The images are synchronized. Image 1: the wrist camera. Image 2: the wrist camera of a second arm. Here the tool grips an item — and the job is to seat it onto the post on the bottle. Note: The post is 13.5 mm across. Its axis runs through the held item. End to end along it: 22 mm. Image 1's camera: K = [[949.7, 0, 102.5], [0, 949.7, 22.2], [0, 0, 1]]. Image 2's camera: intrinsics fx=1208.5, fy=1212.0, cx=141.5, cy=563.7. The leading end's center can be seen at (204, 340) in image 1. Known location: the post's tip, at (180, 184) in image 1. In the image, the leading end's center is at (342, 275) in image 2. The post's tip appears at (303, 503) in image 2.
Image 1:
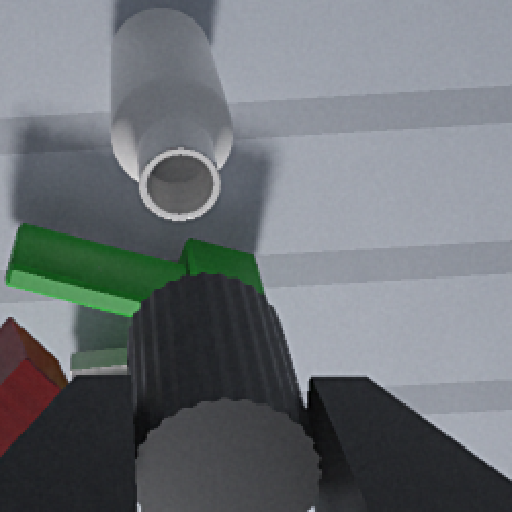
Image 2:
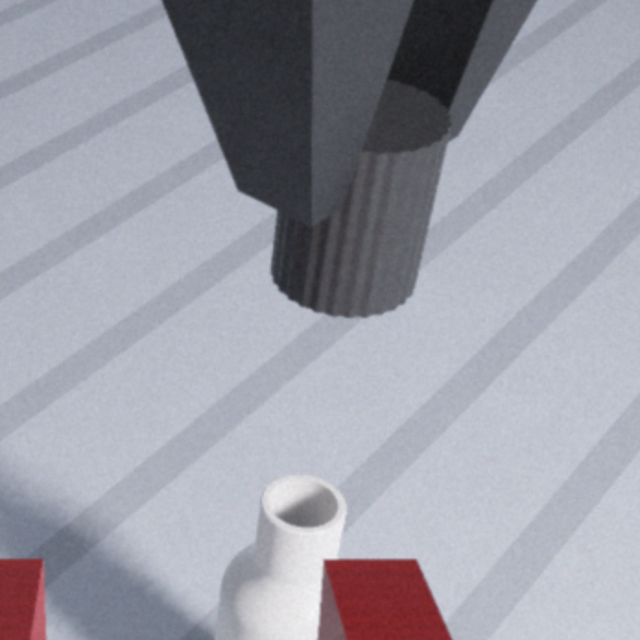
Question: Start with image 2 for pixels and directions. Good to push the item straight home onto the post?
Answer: Yes. It's lined up and straight, so slide it straight on.
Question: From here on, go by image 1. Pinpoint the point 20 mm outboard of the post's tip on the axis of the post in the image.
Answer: (190, 248)
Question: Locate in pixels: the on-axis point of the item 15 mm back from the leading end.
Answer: (218, 426)
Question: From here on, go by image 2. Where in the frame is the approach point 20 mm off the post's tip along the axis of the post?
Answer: (320, 403)
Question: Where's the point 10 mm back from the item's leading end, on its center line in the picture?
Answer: (354, 207)
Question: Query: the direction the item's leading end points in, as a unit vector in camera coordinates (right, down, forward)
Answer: [-0.03, 0.68, 0.73]
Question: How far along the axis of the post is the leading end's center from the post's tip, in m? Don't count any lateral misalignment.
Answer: 0.0417 m
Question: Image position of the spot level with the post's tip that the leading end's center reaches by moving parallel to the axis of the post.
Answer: (303, 503)
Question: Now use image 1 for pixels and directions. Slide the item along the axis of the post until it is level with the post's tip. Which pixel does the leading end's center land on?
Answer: (180, 184)
